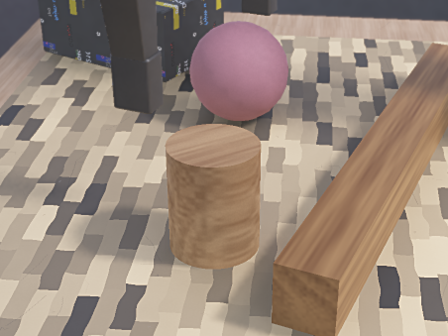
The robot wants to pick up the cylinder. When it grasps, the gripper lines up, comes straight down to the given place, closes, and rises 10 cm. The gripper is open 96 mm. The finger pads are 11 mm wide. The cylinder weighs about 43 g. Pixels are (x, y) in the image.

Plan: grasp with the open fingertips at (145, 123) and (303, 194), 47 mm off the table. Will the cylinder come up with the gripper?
Yes
